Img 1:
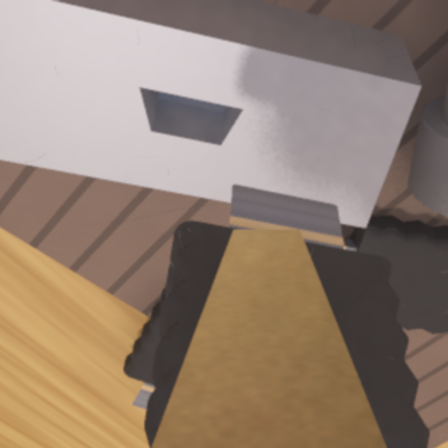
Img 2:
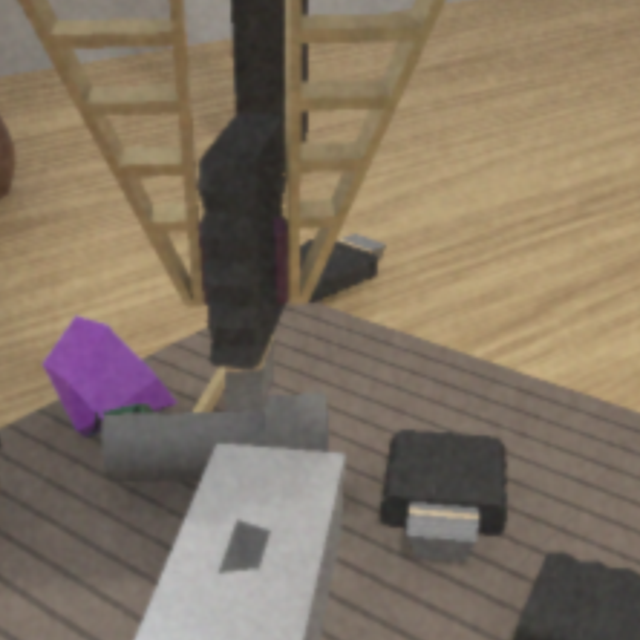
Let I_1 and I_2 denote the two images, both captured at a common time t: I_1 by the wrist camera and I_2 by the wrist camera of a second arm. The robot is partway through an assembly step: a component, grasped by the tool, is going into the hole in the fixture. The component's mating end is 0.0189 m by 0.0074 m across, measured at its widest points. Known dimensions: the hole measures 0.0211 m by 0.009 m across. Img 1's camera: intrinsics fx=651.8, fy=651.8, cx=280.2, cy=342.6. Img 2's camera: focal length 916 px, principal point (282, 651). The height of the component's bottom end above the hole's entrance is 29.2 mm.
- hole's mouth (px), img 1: (189, 118)
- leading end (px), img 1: (280, 210)
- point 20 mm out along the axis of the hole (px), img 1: (180, 169)
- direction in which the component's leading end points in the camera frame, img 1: [-0.02, -0.71, 0.70]
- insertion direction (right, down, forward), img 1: [-0.02, -0.71, 0.70]
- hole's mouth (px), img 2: (246, 547)
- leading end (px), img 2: (252, 395)
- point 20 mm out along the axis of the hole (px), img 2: (243, 474)
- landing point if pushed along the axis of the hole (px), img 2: (255, 502)
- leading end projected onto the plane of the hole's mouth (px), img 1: (277, 131)
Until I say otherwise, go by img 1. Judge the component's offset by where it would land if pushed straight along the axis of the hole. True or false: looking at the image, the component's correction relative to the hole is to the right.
False
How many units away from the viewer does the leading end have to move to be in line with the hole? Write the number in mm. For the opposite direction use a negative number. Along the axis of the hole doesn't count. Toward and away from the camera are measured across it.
-1.0
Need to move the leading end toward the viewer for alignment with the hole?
yes
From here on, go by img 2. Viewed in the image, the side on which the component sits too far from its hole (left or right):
Right
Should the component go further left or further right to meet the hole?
left
